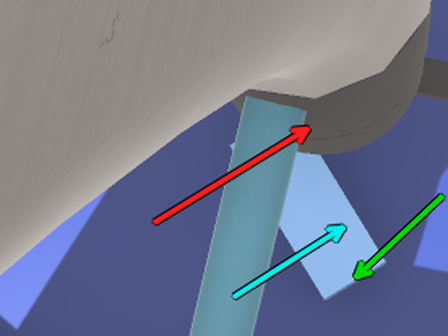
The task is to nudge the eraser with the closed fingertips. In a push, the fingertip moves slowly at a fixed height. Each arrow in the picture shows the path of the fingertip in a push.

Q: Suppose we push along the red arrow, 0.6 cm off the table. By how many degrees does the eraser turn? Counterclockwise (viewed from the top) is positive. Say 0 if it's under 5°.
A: -47
